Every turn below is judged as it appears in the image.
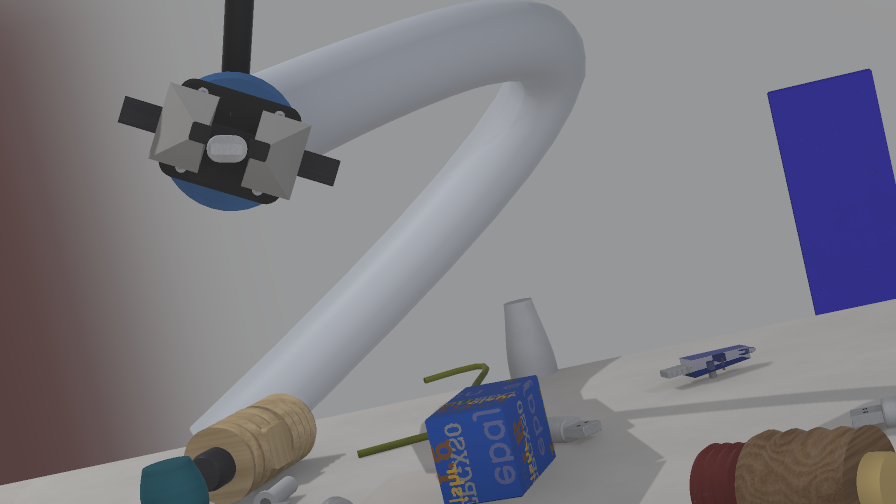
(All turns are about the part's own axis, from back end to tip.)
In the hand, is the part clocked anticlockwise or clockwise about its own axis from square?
anticlockwise

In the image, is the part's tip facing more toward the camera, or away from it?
toward

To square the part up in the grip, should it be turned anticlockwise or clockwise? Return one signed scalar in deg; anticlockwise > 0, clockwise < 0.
-16
